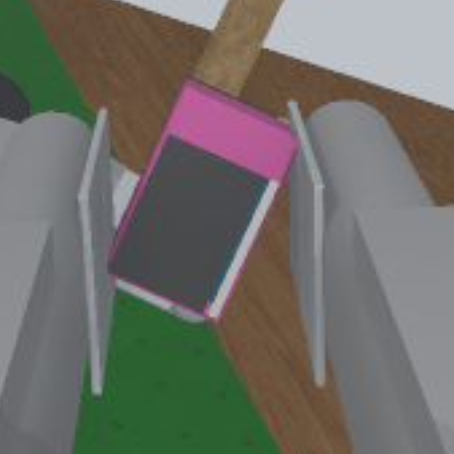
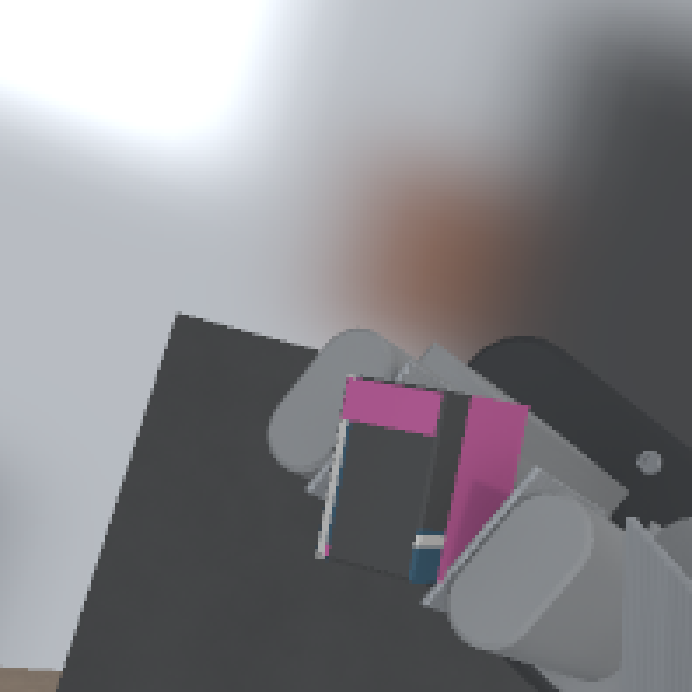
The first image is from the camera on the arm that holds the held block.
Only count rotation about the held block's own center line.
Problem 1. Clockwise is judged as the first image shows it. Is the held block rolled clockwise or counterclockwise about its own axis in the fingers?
clockwise
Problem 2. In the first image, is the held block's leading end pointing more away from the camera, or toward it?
away
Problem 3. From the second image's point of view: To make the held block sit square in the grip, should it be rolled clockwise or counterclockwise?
clockwise
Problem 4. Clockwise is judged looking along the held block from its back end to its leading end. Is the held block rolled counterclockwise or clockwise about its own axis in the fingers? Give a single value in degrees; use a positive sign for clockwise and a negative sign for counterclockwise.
26.8
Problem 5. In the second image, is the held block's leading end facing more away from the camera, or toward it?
toward
